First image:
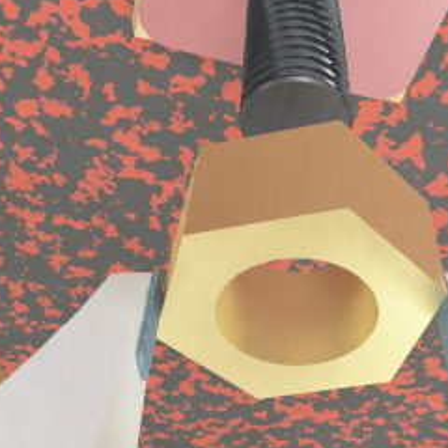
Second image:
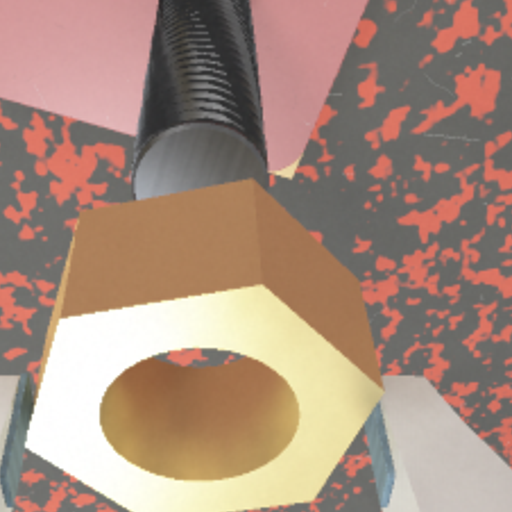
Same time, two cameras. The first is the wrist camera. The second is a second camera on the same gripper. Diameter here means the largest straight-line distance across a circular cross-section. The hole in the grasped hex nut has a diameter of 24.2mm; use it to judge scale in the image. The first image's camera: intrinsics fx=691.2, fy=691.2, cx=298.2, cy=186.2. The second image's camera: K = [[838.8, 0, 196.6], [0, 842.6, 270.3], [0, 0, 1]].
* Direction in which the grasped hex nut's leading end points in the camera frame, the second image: [0.00, -0.63, 0.77]
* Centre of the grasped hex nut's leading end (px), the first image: (297, 222)
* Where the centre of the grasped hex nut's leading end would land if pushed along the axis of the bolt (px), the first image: (295, 117)
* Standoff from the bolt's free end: 29.1 mm
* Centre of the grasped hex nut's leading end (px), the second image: (198, 306)
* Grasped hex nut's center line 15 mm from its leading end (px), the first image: (297, 288)
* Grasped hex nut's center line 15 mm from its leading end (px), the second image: (199, 386)
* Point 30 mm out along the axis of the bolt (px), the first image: (298, 234)
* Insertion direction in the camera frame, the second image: [0.01, -0.58, 0.81]
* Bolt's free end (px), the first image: (296, 125)
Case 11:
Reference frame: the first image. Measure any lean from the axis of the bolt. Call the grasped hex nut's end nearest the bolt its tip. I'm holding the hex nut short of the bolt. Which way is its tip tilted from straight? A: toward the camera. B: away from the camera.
B
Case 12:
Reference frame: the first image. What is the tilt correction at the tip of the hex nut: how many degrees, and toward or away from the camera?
3.8° toward the camera
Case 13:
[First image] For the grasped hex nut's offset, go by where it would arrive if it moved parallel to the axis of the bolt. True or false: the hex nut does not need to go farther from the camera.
False
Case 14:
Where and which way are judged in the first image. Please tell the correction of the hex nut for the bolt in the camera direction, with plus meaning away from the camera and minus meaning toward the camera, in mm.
+2.0 mm
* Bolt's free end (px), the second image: (200, 188)
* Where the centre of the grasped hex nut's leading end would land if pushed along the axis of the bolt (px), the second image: (201, 198)
